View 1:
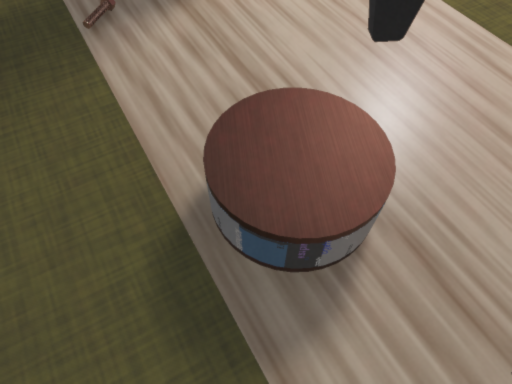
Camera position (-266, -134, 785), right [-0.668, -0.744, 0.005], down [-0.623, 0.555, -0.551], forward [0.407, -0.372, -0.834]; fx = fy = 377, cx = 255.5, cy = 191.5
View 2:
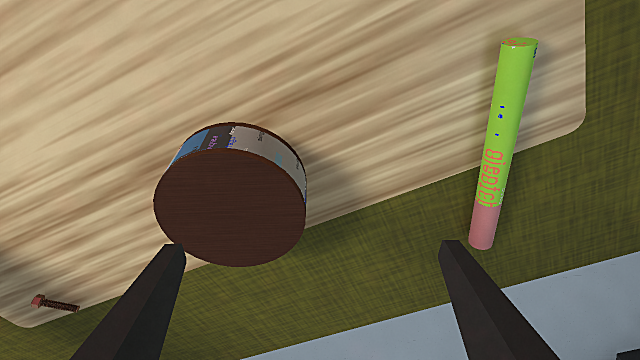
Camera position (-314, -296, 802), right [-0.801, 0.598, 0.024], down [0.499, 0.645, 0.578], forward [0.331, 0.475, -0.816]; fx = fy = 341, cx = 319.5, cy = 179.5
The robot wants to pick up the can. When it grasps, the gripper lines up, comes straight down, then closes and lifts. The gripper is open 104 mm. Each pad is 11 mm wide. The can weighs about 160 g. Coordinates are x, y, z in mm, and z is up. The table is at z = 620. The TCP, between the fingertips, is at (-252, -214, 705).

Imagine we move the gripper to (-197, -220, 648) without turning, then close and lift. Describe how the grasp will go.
It's held firmly, and lifts cleanly.
